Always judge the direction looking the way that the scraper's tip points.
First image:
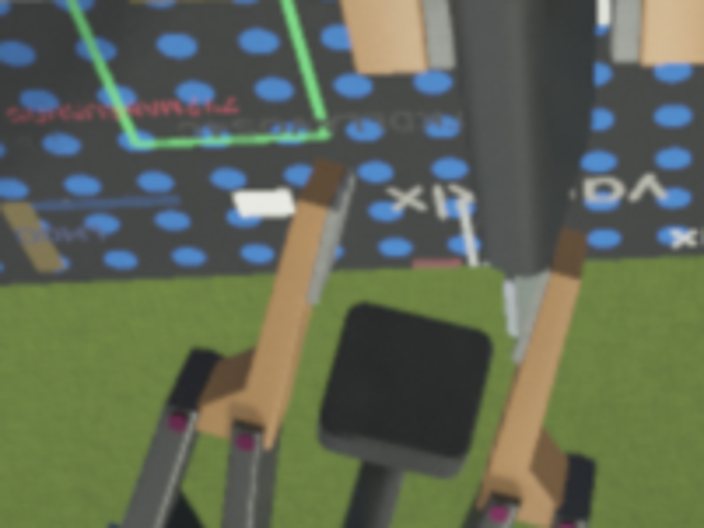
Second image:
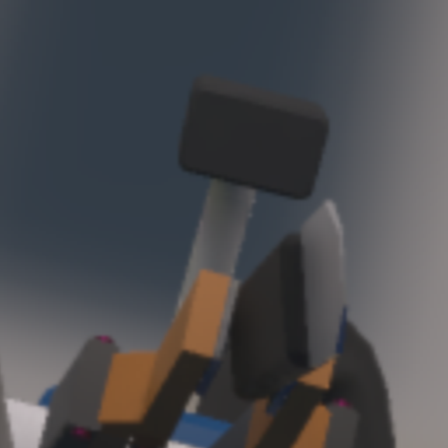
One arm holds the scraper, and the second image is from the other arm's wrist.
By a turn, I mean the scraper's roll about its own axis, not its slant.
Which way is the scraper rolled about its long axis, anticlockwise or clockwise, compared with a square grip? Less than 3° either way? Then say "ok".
Clockwise
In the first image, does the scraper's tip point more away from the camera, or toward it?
Away
